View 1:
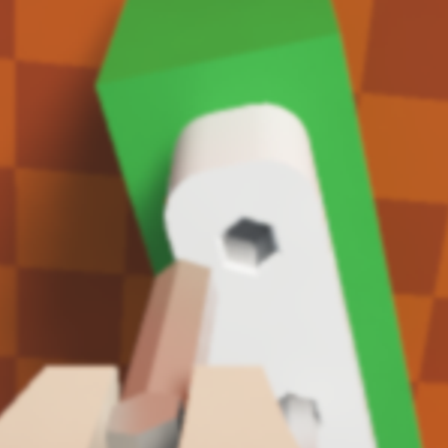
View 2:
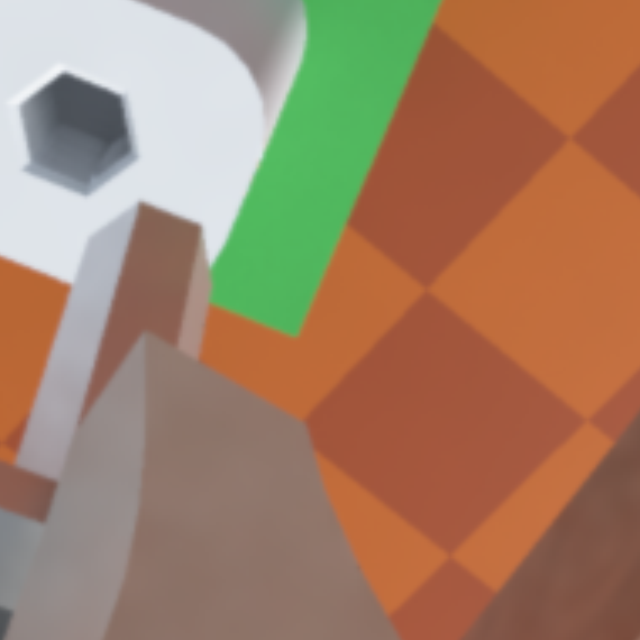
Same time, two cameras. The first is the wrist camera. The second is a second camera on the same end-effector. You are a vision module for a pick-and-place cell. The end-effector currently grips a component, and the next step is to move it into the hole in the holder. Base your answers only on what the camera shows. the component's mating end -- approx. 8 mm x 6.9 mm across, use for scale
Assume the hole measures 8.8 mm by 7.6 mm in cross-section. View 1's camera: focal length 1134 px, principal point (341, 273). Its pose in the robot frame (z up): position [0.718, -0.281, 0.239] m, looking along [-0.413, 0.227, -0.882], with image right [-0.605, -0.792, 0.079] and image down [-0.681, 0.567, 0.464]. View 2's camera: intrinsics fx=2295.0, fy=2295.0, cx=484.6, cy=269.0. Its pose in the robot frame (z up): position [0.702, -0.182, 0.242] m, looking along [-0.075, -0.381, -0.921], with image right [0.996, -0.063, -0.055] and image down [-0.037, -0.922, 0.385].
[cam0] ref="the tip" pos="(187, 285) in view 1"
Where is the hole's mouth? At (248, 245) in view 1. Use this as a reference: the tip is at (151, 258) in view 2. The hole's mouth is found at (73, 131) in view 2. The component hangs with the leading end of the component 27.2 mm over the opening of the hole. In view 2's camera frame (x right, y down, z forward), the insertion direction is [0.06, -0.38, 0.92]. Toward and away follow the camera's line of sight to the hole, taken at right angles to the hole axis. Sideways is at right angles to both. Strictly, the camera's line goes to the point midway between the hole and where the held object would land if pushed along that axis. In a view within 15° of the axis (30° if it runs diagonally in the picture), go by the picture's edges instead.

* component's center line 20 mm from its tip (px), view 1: (171, 360)
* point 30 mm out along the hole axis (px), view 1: (250, 352)
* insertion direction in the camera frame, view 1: [-0.08, -0.46, 0.88]
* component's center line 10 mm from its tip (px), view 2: (133, 326)
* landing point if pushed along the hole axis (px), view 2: (223, 113)
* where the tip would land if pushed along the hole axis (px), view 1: (195, 196)

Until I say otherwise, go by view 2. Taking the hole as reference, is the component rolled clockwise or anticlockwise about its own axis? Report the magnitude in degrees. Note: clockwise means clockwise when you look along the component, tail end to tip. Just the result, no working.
1.5 degrees clockwise

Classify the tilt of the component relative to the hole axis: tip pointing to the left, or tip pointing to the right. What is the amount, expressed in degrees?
4.7 degrees left

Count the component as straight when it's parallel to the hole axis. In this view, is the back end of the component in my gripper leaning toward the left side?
No

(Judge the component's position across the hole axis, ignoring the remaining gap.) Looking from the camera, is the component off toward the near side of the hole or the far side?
Near side

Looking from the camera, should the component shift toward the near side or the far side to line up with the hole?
Far side

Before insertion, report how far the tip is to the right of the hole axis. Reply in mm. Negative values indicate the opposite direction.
9

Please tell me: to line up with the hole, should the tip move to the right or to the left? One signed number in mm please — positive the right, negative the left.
-9

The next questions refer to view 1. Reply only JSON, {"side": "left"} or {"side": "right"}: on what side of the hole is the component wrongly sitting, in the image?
{"side": "left"}

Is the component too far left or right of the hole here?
left

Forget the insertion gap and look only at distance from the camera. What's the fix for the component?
Move it away from the camera.
